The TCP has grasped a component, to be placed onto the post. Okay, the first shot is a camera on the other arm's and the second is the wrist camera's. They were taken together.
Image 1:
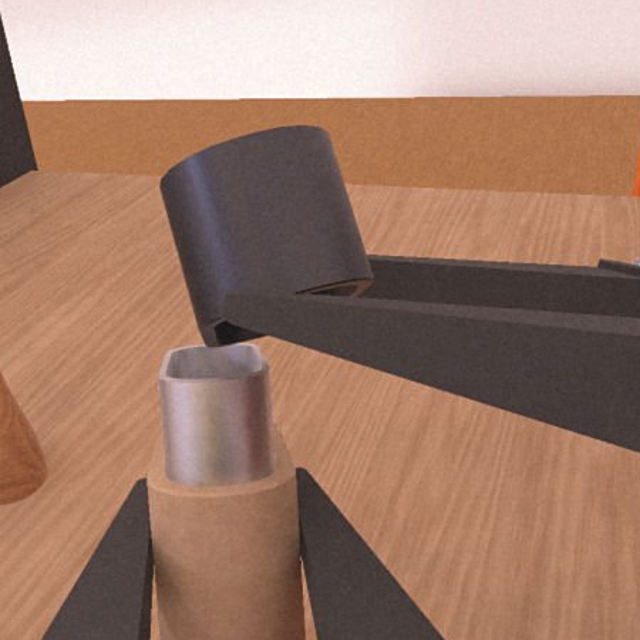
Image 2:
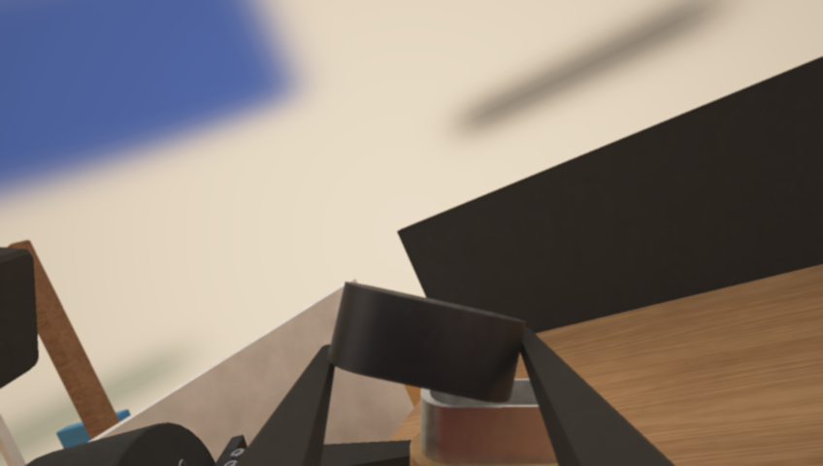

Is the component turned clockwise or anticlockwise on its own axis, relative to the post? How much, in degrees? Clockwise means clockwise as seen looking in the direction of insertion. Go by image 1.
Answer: 0 degrees
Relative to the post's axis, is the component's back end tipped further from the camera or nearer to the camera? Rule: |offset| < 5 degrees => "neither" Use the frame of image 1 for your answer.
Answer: further
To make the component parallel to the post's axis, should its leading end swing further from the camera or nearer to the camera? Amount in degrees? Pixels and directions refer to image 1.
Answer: further, 12 degrees
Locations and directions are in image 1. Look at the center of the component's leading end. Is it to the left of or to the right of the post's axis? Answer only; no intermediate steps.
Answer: right
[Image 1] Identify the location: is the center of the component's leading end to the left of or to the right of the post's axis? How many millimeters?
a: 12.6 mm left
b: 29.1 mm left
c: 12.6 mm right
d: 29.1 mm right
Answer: c
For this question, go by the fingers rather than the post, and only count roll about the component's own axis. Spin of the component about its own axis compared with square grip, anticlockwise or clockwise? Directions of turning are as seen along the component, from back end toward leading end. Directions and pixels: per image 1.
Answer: anticlockwise
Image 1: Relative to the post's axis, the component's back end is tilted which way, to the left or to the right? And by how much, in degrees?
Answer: left, 12 degrees
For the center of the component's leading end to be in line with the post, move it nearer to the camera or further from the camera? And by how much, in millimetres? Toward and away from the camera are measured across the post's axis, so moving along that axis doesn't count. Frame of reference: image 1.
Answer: further, 24.4 mm
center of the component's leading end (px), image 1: (279, 319)
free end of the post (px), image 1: (213, 359)
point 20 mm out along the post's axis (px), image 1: (205, 259)
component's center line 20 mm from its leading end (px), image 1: (247, 206)
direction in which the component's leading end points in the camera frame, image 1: [0.26, 0.96, -0.13]
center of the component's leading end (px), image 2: (418, 377)
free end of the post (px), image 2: (496, 392)
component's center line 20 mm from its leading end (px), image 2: (432, 309)
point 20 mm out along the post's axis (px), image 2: (497, 330)
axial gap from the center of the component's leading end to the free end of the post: 9.8 mm
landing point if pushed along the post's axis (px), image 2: (418, 409)
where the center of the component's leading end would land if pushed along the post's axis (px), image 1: (283, 377)
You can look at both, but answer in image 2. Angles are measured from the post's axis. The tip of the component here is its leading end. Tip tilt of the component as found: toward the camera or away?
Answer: As found, the tip is tilted 13° toward the camera.
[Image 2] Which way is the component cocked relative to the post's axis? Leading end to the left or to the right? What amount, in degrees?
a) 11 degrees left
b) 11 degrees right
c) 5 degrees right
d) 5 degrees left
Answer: a
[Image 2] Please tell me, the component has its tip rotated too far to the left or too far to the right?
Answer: Too far to the left.
